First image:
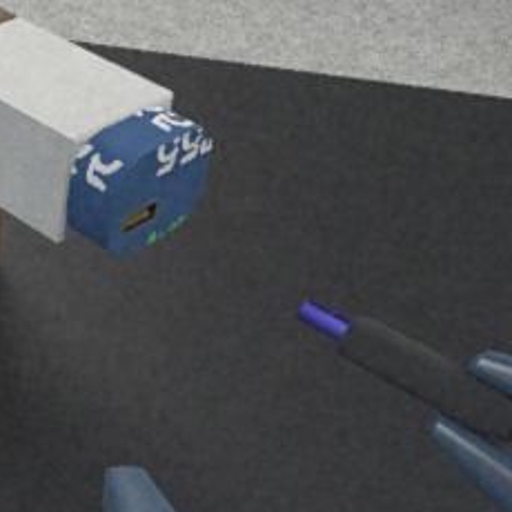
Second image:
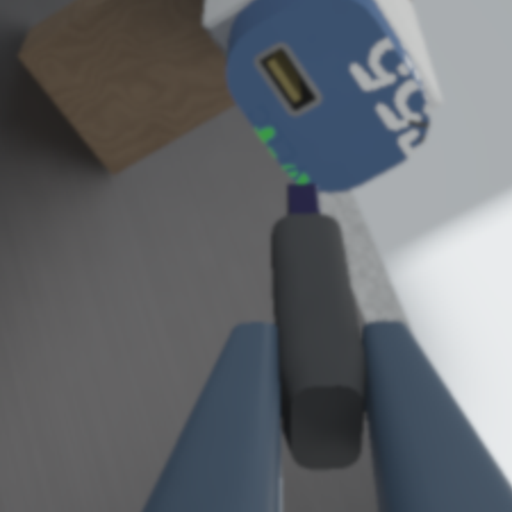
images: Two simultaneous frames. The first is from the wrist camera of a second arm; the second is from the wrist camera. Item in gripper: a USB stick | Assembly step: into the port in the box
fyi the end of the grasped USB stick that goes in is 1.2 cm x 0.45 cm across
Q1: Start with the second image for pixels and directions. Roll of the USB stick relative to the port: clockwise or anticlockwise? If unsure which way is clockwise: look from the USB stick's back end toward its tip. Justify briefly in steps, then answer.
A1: Across its tip, its midline runs from [286, 218] to [316, 217]
Matched to the port, that would run from [289, 224] to [314, 210]
So it's rolled about 32° clockwise
=> Clockwise
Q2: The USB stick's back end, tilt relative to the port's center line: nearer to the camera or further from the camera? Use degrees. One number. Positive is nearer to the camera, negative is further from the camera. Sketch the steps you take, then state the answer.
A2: If it were straight, the USB stick would be seen about 30° from end-on
It's seen about 28° from end-on
Its back end leans 30 - 28 = 2° nearer to the camera, so its tip points further from the camera
=> 2
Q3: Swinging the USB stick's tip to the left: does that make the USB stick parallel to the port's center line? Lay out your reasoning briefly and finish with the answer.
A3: Tip at [301, 217]
50 mm back along its center line: [325, 419]
If it were straight, that would be at [314, 431]
The difference has a component of 11.8 px to the right
At about 8.62 px/mm, that's 11.8 / 8.62 = 1.4 mm
Its back end leans asin(1.4 / 50) = 2° that way, so its tip points to the left
=> No
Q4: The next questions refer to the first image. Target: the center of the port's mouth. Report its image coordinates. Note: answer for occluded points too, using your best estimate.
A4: [140, 217]
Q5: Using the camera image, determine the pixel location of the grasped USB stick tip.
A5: [309, 310]
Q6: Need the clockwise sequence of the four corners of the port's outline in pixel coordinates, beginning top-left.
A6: [125, 217], [157, 200], [154, 217], [122, 234]
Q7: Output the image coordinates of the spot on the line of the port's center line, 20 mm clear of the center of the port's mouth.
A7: [200, 252]
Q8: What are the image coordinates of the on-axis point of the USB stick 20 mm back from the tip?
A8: [384, 352]
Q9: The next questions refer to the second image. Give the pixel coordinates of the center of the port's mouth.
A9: [288, 80]
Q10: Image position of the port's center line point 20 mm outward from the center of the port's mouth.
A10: [290, 125]
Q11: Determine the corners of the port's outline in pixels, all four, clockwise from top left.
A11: [258, 60], [282, 46], [317, 99], [294, 112]
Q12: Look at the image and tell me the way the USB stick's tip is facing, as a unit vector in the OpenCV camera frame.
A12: [-0.04, -0.45, 0.89]
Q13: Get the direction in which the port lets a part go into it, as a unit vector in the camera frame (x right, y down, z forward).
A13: [-0.01, -0.48, 0.88]
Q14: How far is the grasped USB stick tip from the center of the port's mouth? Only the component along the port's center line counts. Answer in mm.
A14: 51.8 mm
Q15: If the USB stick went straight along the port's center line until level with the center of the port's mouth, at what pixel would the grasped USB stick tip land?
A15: [293, 81]
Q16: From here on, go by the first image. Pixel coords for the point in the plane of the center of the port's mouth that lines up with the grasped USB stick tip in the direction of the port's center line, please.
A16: [142, 214]
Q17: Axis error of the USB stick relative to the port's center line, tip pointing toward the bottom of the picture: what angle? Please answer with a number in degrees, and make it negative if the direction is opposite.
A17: 1
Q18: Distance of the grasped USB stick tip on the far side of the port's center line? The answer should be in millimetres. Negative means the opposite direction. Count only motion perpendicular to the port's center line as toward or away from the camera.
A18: 0.2
